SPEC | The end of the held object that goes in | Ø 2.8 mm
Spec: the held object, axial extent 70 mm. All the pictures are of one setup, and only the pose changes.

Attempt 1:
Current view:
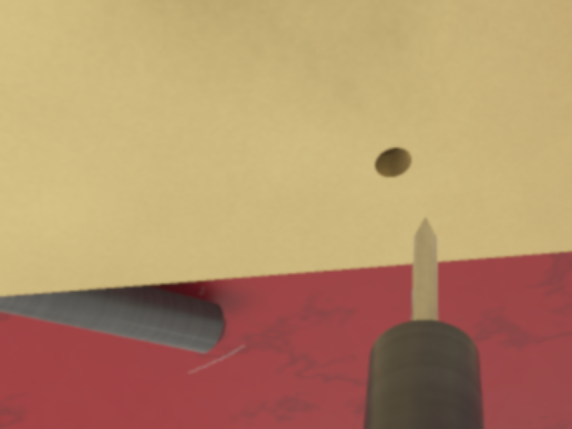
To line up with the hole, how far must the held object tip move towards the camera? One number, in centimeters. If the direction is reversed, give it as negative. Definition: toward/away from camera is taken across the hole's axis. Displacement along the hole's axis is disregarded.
0.1

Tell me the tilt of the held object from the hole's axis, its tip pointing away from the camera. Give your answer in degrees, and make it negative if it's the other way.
12

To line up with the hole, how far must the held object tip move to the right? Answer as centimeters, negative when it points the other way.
-0.1

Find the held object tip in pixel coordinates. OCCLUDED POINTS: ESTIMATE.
[425, 218]

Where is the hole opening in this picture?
[393, 162]

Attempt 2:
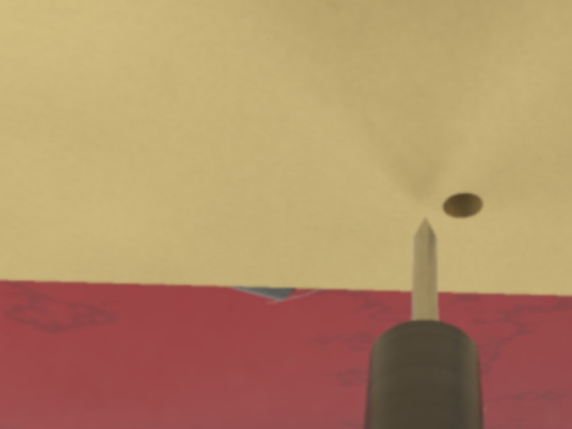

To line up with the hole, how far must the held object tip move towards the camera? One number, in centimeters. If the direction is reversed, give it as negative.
0.0

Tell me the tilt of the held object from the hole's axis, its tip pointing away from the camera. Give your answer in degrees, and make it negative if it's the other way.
17

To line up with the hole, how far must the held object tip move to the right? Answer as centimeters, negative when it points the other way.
0.5

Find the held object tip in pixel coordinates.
[425, 218]

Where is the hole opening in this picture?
[462, 205]

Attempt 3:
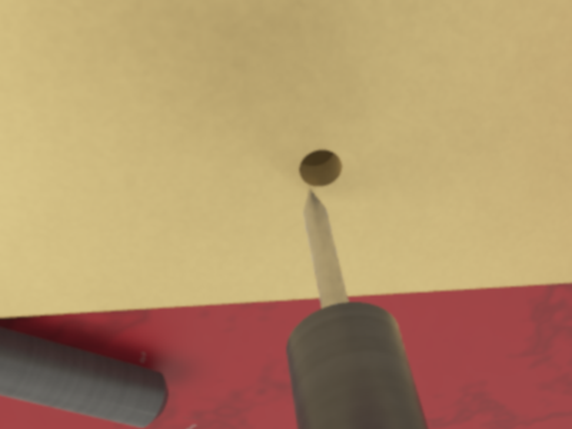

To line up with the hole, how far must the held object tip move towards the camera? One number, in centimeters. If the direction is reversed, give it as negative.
0.2

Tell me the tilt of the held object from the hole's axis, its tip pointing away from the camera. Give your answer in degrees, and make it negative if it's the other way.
-4

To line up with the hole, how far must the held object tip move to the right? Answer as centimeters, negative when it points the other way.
0.2

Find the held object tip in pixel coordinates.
[310, 190]

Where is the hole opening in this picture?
[320, 168]

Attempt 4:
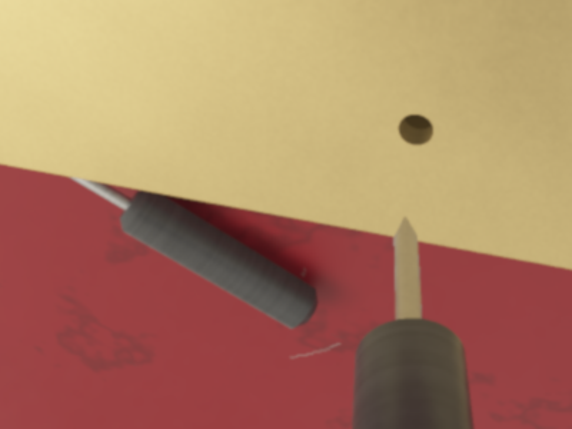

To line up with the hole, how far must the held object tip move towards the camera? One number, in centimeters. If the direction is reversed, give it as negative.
0.1

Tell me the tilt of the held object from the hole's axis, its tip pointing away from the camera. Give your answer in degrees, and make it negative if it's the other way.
2

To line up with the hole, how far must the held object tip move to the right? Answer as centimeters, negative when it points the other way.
-0.1

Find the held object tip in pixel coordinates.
[405, 217]

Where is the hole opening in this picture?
[415, 129]

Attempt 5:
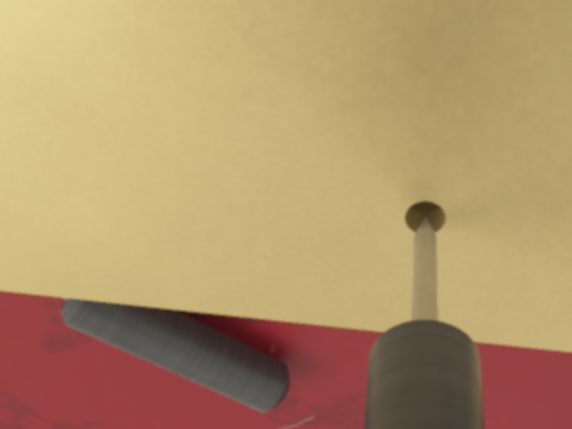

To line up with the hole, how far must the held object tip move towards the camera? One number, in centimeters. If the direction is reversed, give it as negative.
0.0

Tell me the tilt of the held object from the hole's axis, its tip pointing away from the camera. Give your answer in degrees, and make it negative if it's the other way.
0

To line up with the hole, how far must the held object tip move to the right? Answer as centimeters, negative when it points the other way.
0.0

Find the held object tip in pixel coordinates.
[425, 218]

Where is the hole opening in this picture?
[425, 218]

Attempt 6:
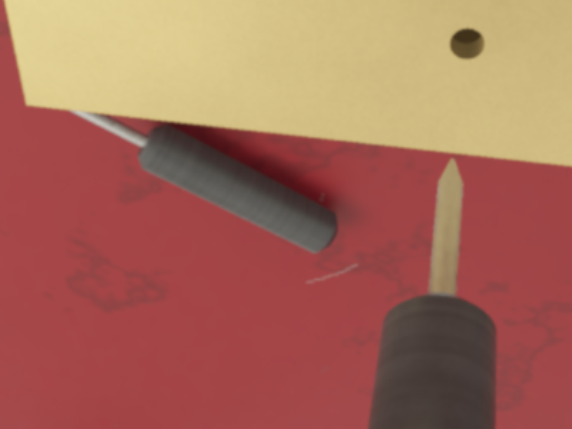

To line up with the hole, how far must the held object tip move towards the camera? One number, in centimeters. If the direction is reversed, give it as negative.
-0.1

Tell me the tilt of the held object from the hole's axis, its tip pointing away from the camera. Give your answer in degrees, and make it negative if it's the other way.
-5

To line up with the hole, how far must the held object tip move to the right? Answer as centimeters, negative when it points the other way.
0.2

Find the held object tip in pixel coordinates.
[452, 159]

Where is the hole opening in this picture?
[467, 44]

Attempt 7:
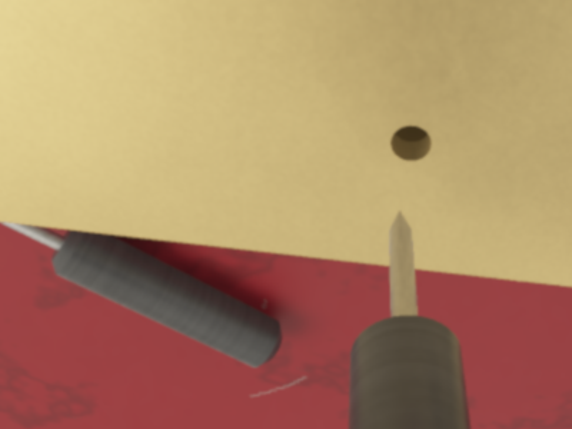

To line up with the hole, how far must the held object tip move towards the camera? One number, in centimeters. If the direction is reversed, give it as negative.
0.7

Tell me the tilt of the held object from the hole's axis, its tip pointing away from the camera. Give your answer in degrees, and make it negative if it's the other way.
-1

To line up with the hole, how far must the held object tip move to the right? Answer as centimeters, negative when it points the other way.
0.1

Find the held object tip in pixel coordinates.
[399, 212]

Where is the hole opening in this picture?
[411, 143]

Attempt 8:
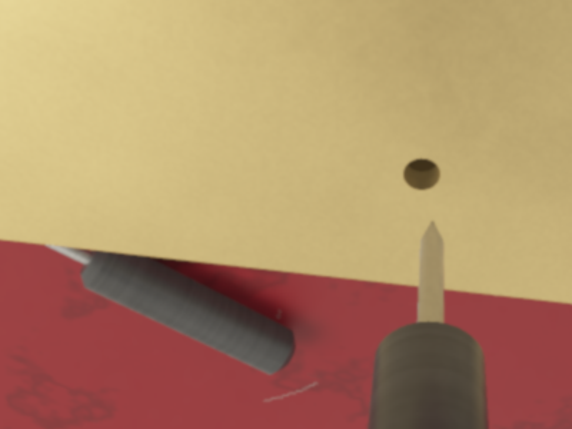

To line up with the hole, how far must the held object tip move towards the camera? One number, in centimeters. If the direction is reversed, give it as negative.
0.0

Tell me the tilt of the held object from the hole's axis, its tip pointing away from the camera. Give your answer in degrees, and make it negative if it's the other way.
0

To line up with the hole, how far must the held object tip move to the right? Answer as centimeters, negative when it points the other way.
-0.1

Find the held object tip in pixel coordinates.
[432, 222]

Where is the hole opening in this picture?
[421, 174]
